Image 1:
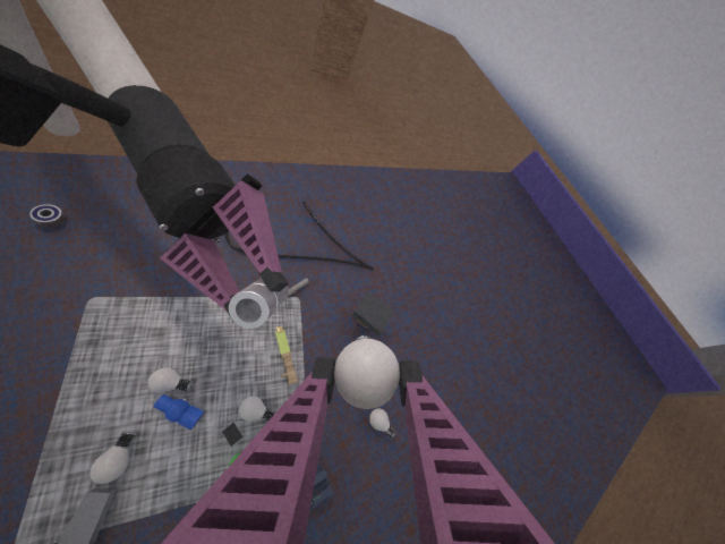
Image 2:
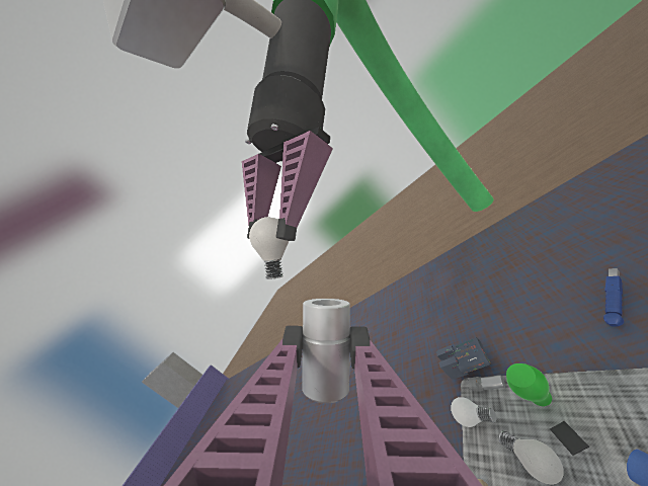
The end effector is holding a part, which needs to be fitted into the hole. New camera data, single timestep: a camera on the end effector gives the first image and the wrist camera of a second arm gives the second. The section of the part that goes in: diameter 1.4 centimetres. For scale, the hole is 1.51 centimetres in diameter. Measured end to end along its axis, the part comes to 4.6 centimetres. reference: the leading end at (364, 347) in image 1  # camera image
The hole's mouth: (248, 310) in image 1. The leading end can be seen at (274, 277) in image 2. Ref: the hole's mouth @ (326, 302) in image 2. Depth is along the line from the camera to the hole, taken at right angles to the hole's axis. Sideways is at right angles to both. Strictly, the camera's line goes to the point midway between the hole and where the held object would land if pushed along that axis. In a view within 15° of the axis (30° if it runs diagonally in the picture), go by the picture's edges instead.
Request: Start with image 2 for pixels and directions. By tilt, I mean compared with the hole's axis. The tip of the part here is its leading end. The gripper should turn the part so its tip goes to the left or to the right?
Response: So the tip goes to the left.
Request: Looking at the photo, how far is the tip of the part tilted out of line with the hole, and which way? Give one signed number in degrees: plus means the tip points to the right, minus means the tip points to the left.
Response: 8°
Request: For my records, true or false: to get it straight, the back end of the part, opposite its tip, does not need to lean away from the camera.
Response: False
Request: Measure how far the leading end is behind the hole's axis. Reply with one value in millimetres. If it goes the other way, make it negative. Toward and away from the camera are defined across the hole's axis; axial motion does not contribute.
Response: +63
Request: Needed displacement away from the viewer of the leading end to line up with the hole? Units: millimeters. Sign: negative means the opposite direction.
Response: -63
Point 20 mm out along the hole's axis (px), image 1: (231, 325)
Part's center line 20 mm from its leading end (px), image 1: (365, 361)
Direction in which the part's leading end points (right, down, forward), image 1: [-0.03, -0.08, 1.00]
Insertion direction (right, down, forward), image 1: [0.00, -0.23, 0.97]
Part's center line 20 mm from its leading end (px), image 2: (271, 251)
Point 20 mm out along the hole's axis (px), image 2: (326, 263)
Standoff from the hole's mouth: 7 mm
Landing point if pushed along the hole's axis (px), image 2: (274, 286)
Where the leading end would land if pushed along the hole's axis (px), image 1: (364, 341)
